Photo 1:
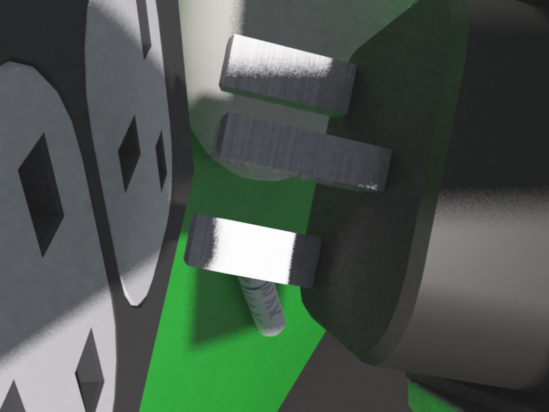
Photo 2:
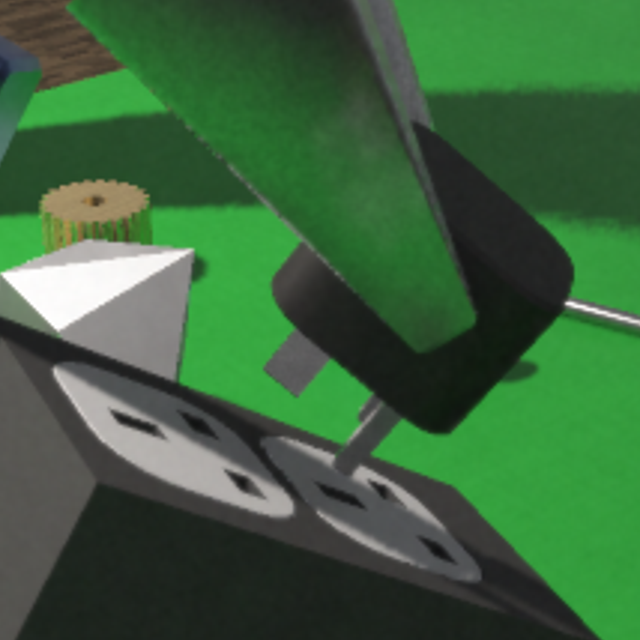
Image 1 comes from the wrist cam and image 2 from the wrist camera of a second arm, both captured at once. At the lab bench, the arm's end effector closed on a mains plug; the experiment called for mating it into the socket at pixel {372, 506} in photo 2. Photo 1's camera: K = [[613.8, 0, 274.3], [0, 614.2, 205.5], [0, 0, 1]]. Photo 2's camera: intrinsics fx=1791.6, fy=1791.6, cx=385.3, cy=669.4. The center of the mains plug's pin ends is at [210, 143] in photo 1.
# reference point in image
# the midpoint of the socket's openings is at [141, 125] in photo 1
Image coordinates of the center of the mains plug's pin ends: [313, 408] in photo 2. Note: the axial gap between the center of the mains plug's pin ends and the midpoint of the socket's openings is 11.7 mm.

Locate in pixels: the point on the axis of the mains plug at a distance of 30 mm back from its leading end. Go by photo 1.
[466, 199]
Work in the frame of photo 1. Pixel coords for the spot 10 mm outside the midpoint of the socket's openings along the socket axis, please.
[214, 125]
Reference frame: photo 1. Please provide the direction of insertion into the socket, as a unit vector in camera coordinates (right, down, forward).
[-1.00, 0.00, 0.01]
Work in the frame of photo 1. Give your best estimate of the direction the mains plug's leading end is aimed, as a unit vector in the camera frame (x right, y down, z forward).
[-0.97, -0.20, -0.17]
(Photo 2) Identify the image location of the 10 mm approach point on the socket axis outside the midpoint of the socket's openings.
[399, 461]
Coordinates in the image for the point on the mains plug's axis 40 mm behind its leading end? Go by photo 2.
[455, 242]
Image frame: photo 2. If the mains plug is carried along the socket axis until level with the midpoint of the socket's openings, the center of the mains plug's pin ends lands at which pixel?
[283, 463]
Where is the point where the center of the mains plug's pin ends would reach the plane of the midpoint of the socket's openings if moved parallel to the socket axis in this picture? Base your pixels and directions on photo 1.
[102, 143]
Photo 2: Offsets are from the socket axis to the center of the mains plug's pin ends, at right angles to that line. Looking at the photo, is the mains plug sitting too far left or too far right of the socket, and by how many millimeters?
Too far left, 18.1 mm
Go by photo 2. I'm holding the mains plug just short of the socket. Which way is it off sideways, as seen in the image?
Left.
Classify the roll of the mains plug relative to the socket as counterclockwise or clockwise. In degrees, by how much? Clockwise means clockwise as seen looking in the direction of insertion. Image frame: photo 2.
clockwise, 34°
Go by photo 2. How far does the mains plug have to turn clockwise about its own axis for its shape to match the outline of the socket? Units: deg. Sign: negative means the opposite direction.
-34
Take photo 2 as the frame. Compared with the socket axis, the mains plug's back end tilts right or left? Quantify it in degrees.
right, 11°
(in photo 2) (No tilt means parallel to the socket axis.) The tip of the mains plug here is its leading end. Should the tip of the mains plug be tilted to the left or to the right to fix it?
The tip should be tilted to the right.
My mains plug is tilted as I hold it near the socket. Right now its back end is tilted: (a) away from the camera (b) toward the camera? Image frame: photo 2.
b
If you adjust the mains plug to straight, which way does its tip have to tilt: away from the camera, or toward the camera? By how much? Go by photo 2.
Toward the camera, 11 degrees
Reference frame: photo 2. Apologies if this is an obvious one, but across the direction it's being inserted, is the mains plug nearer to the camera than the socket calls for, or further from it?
nearer
